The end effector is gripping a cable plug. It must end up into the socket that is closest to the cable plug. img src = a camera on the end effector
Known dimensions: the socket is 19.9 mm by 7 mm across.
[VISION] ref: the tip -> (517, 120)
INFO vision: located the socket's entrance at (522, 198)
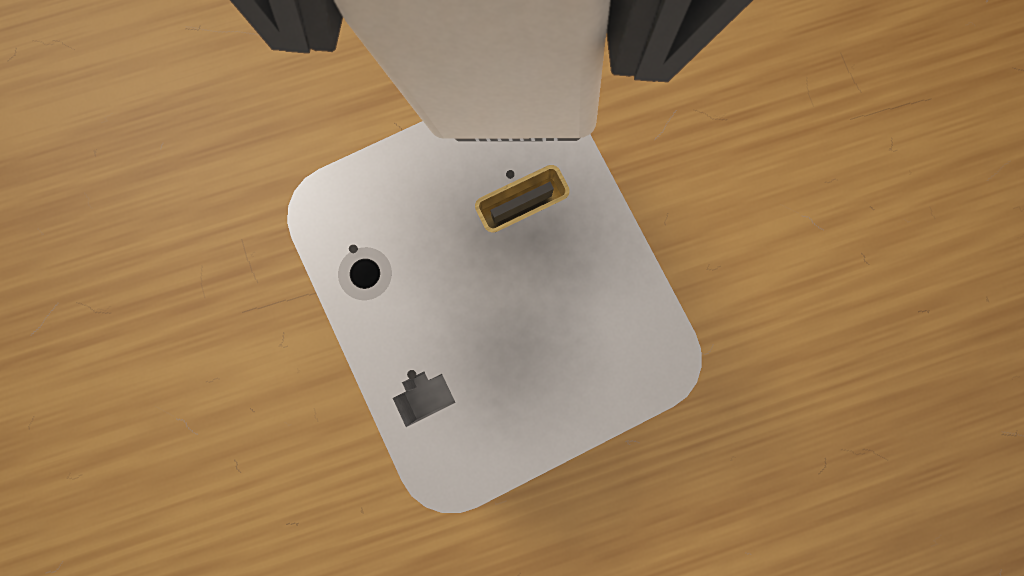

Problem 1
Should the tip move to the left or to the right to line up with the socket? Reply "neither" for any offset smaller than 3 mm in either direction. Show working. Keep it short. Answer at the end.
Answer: Tip at (517, 120), socket at (522, 198)
Gap along the axis ≈ 45.9 mm
Pushed straight in, it lands at (514, 202)
Its miss has a component of 7.9 px to the left
Scale that way ≈ 4.32 px/mm
Offset = 7.9 / 4.32 = 1.8 mm
Final answer: neither
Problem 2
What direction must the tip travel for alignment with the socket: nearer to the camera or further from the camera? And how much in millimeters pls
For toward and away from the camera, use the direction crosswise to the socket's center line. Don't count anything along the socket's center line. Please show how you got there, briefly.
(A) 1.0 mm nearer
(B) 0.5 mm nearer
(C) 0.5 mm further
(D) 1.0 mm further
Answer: Tip at (517, 120), socket at (522, 198)
Gap along the axis ≈ 45.9 mm
Pushed straight in, it lands at (514, 202)
Its miss has a component of 4.2 px nearer to the camera
Scale that way ≈ 4.21 px/mm
Offset = 4.2 / 4.21 = 1.0 mm
Final answer: D
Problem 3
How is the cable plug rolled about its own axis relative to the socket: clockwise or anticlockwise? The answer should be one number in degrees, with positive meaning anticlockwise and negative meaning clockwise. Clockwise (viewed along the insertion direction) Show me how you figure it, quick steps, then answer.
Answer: Across its tip, its midline runs from (454, 120) to (582, 119)
Matched to the socket, that would run from (460, 150) to (575, 89)
So it's rolled about 28° clockwise
Final answer: -28
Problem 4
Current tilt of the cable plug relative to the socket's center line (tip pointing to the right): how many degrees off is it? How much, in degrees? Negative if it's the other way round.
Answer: 7
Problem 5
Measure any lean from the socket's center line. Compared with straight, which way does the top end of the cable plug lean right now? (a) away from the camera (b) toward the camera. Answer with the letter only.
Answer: b
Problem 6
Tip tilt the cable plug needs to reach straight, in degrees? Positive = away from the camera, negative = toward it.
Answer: -4°
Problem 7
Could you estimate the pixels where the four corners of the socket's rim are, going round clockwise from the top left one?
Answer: (477, 203), (553, 166), (567, 193), (490, 230)
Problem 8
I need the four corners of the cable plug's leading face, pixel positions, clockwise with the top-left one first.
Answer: (455, 99), (583, 98), (582, 141), (453, 142)
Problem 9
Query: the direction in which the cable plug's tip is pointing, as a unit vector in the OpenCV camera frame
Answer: [0.11, 0.06, 0.99]
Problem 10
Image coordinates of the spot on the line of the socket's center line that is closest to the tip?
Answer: (530, 114)
